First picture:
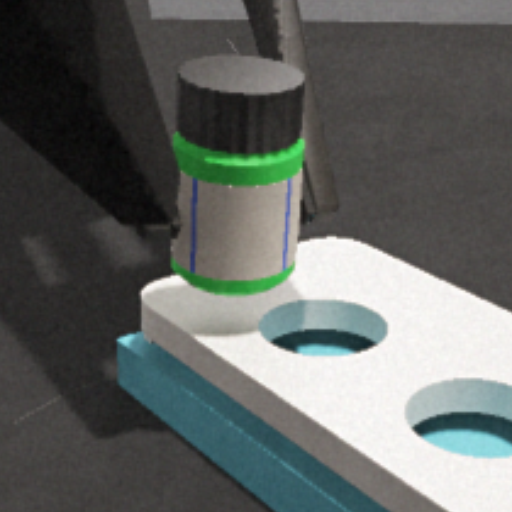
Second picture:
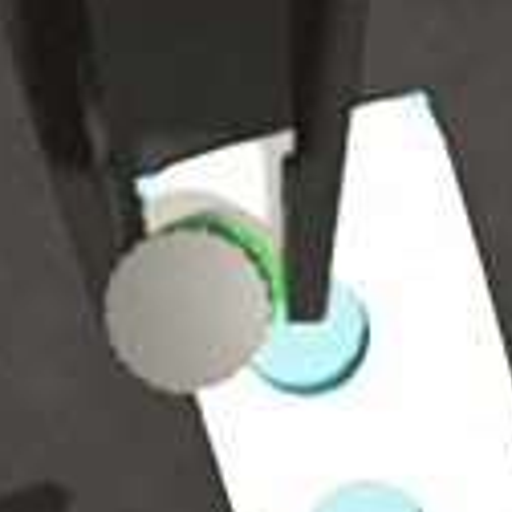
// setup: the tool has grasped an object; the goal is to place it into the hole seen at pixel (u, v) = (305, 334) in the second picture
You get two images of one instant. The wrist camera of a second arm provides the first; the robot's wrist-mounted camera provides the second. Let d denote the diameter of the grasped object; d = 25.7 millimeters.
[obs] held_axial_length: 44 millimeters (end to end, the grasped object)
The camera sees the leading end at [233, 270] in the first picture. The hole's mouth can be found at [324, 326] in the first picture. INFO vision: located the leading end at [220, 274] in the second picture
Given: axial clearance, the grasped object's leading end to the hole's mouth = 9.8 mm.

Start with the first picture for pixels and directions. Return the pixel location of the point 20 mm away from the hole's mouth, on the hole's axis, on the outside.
[327, 238]
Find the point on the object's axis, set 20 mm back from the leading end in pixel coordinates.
[237, 184]
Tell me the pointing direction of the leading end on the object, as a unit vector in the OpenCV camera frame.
[-0.12, 0.91, 0.40]
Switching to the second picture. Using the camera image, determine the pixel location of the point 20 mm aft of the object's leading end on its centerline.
[207, 289]
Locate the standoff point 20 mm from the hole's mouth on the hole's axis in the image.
[302, 345]
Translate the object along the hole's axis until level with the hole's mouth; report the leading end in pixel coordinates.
[226, 272]
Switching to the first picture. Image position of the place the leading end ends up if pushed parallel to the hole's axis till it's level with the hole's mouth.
[233, 312]
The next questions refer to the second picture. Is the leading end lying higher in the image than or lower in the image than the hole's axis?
Higher
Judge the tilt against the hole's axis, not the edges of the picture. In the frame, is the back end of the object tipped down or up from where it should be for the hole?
down
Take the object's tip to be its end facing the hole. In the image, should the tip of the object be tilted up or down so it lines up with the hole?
down
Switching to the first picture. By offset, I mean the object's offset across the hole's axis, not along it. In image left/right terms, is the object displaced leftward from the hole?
Yes
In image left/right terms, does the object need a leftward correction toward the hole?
No
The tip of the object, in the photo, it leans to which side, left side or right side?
left
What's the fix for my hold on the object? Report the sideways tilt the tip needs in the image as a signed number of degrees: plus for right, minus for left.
2°
